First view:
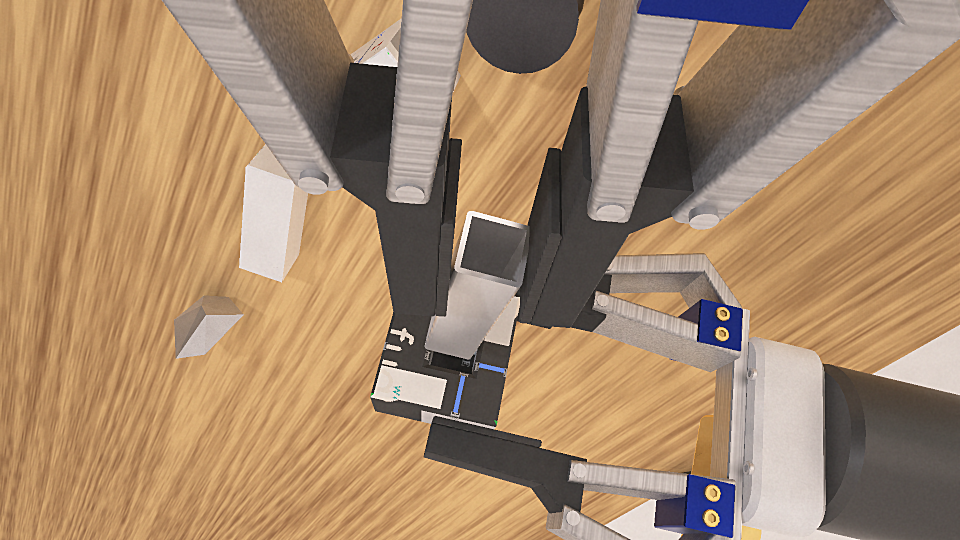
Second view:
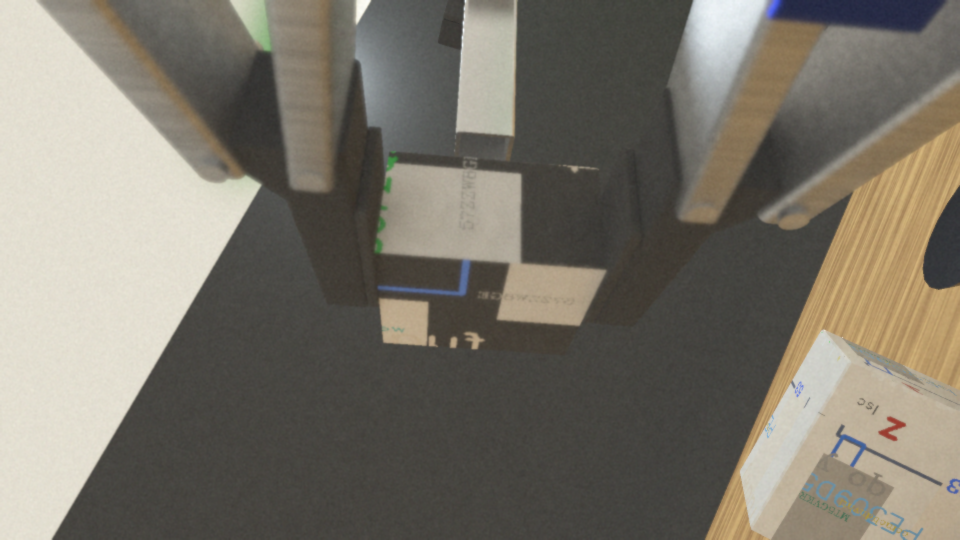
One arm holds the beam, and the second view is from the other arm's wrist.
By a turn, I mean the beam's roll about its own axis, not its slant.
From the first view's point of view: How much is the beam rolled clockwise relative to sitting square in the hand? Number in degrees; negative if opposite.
8
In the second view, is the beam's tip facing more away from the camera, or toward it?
toward
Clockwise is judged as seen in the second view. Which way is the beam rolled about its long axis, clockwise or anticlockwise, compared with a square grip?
anticlockwise
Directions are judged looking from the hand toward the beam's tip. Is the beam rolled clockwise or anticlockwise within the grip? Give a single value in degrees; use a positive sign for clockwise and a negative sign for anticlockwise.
8
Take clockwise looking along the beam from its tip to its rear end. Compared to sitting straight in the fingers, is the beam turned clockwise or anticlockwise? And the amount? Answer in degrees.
8 degrees anticlockwise
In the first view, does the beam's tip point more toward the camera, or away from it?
away
